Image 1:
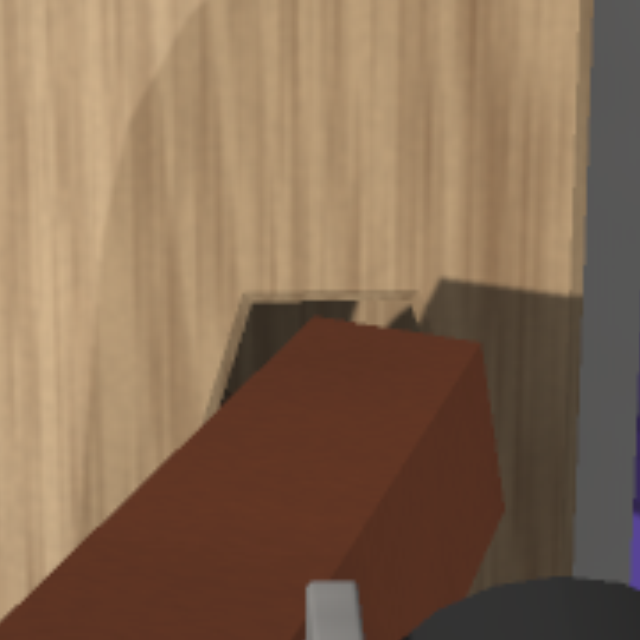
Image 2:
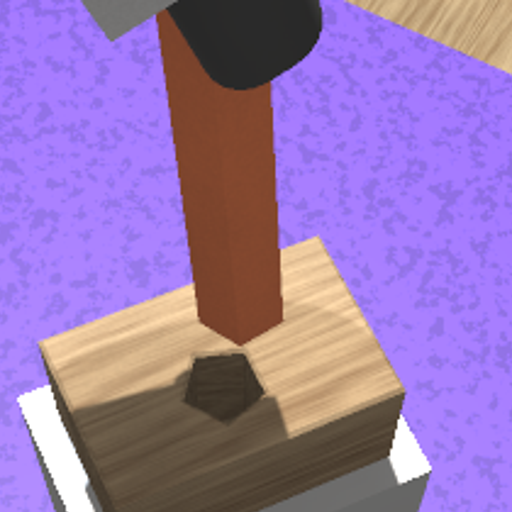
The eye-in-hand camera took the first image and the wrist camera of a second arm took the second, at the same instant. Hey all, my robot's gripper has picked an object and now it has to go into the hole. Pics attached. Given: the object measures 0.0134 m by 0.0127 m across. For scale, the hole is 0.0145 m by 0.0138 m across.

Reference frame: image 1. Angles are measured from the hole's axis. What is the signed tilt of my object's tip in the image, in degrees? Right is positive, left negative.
8°
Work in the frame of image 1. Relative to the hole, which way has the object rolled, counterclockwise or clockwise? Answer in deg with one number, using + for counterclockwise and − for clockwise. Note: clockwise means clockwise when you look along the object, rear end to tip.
-8
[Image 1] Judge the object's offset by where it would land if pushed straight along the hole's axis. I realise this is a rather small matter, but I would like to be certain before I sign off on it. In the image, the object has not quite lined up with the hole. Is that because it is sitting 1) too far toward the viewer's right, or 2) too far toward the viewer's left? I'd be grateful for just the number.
1
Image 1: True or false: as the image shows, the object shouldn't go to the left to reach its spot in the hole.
False
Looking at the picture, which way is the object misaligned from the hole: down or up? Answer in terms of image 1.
Up
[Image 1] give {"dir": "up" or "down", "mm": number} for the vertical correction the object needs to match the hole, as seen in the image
{"dir": "down", "mm": 2.6}
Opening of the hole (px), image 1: (330, 411)
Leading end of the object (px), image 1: (379, 444)
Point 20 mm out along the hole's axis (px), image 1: (332, 475)
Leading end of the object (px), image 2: (241, 311)
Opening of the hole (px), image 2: (223, 383)
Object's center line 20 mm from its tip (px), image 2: (233, 221)
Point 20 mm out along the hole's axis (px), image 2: (221, 323)
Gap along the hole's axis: 25.3 mm
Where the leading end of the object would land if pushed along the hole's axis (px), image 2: (241, 388)
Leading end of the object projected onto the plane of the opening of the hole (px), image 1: (370, 366)
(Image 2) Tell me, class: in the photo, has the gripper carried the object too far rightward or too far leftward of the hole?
It has carried it too far rightward.
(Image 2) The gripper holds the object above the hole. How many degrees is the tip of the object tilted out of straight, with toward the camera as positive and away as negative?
+7°
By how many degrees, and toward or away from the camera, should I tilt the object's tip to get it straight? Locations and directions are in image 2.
7 degrees, away from the camera.
